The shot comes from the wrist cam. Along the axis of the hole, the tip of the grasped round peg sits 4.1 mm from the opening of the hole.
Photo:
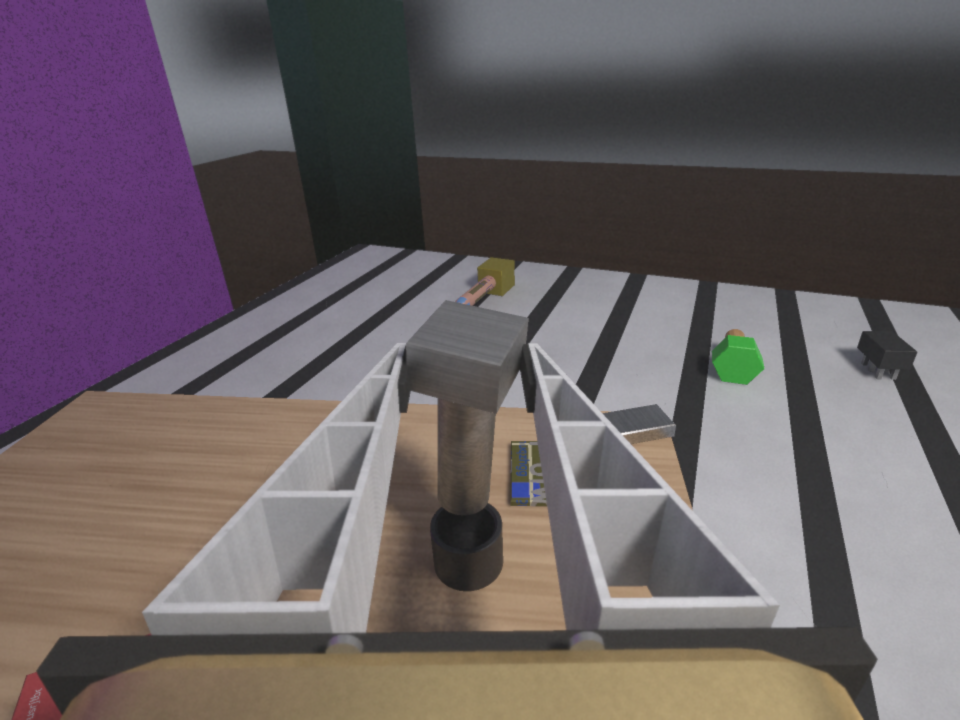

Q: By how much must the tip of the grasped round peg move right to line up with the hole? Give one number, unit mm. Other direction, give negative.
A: 0.3

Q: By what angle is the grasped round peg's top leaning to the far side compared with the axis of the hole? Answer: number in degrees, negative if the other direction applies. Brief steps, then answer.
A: If it were straight, the grasped round peg would be seen about 46° from end-on
It's seen about 41° from end-on
Its top leans 46 - 41 = 5° to the near side, so its tip points to the far side
Answer: -5

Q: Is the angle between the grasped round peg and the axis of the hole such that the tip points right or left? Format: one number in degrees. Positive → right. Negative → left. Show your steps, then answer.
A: Tip at x=463, y=497
50 mm back along its center line: x=467, y=396
If it were straight, that would be at x=455, y=390
The difference has a component of 11.4 px right
At about 2.91 px/mm, that's 11.4 / 2.91 = 3.9 mm
Its top leans asin(3.9 / 50) = 4° that way, so its tip points left
Answer: -4

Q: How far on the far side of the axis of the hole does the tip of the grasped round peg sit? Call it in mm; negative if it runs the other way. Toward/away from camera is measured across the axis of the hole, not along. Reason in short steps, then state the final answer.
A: Tip at x=463, y=497, hole at x=466, y=523
Gap along the axis ≈ 4.1 mm
Pushed straight in, it lands at x=463, y=504
Its miss has a component of 18.8 px to the far side
Scale that way ≈ 1.94 px/mm
Offset = 18.8 / 1.94 = 9.7 mm
Answer: 9.7
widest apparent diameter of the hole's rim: 58 px
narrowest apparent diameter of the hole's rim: 44 px
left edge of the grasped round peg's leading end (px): x=441, y=497
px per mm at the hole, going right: 2.6
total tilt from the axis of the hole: 6°
